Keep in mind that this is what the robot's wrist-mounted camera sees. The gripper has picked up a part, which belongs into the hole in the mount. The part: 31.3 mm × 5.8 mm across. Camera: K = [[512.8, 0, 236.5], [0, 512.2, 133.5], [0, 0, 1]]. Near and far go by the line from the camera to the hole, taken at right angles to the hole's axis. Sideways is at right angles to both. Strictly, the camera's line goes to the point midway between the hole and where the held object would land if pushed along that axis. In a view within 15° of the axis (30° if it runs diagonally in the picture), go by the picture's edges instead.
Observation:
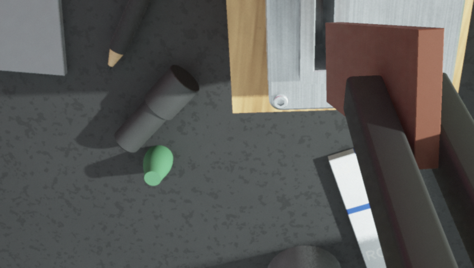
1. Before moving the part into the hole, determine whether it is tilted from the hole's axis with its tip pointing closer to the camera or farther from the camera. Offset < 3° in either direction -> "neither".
Farther
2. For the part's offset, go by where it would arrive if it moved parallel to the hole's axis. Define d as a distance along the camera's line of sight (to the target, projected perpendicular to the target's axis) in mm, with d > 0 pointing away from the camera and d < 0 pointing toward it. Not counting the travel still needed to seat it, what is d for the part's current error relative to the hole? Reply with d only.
5.6
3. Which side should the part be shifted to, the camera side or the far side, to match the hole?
The camera side, 5.6 mm.
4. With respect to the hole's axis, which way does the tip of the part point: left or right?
Left
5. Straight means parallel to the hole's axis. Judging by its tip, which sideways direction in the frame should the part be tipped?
Right
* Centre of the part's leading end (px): (333, 62)
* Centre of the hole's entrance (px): (324, 33)
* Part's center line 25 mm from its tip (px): (349, 69)
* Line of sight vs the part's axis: 14°
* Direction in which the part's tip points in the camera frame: [-0.04, -0.23, 0.97]
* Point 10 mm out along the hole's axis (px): (327, 41)
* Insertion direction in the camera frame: [0.03, -0.47, 0.88]
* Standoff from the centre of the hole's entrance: 20.4 mm
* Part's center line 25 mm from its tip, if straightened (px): (342, 86)
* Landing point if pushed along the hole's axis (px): (326, 46)
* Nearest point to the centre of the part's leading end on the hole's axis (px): (330, 49)
